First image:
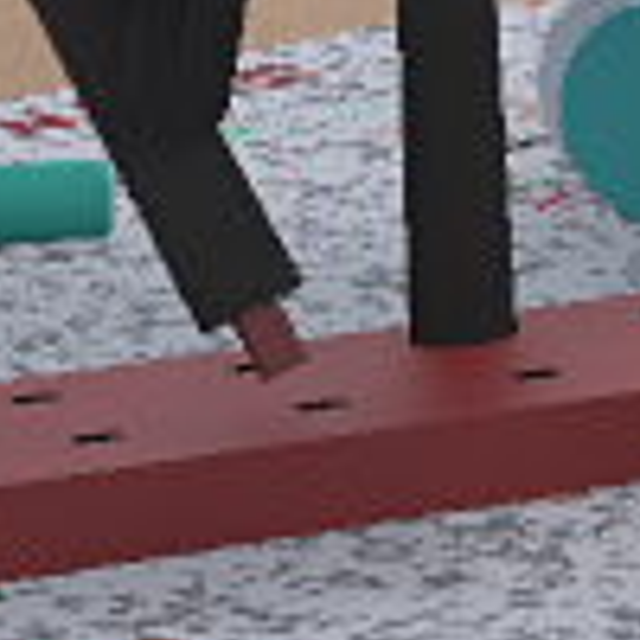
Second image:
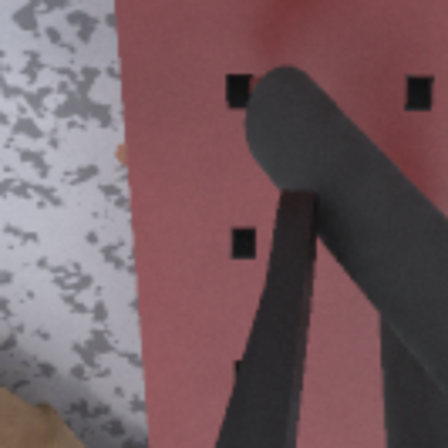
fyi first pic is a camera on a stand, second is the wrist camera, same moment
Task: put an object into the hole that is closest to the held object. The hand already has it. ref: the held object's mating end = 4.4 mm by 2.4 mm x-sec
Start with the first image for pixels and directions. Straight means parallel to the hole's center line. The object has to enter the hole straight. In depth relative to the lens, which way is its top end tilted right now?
Away from the lens
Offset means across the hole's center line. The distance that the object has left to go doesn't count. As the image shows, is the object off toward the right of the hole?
No
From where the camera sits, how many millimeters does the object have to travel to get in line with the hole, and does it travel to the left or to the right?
3.0 mm, to the right
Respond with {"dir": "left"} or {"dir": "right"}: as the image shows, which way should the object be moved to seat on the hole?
{"dir": "right"}
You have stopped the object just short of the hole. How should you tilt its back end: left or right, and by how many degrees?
Right, 24.5°
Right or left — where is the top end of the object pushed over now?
It is pushed over to the left.
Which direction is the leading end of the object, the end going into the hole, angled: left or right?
right
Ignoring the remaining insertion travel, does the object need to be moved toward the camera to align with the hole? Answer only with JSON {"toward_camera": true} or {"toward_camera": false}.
{"toward_camera": true}
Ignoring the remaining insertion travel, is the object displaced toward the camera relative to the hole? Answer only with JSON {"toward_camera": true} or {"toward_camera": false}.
{"toward_camera": false}
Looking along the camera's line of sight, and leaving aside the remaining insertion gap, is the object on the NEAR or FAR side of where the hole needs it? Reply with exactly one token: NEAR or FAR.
FAR
